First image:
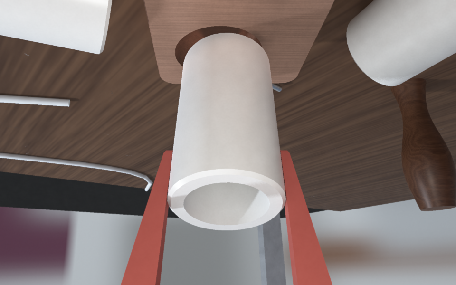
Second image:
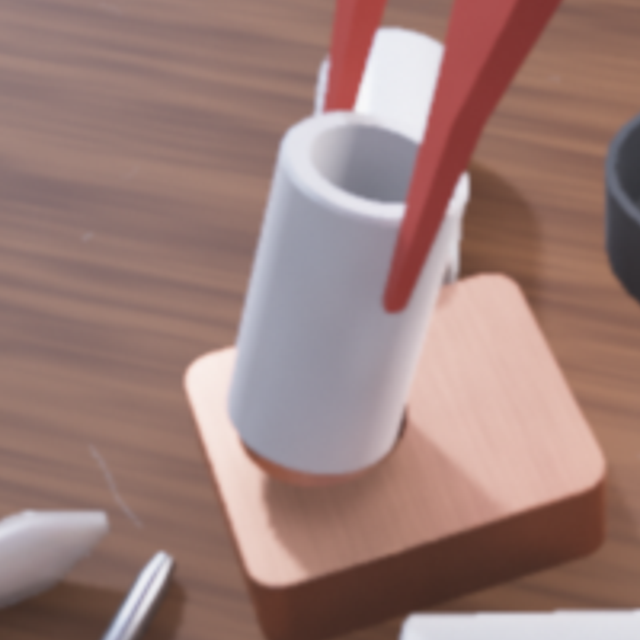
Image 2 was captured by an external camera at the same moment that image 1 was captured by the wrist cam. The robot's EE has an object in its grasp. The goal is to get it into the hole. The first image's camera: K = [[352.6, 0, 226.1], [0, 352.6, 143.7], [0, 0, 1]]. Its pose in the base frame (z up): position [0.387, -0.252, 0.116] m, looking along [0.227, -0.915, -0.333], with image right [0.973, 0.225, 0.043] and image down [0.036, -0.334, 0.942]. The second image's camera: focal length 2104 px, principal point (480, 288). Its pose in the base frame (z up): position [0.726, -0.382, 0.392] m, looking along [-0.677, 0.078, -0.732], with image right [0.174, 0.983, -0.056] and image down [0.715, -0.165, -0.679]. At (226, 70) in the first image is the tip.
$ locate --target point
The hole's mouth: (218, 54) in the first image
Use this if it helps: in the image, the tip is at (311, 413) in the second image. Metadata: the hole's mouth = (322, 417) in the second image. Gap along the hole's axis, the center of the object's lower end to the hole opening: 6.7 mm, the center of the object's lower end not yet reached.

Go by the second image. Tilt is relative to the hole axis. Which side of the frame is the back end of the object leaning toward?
Right
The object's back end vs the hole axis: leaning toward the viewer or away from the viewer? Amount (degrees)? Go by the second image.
6.7° away
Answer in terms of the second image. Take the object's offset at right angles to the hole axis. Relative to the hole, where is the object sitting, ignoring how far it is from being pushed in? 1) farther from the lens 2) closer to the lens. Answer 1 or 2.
2
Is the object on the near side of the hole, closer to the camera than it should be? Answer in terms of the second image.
Yes
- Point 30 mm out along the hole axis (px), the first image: (221, 115)
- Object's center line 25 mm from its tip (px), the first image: (226, 110)
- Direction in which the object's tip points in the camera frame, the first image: [0.00, -0.78, 0.63]
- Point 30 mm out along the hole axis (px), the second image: (306, 329)
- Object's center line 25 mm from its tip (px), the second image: (333, 327)
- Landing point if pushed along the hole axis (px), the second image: (314, 432)
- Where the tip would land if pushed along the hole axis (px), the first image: (225, 57)
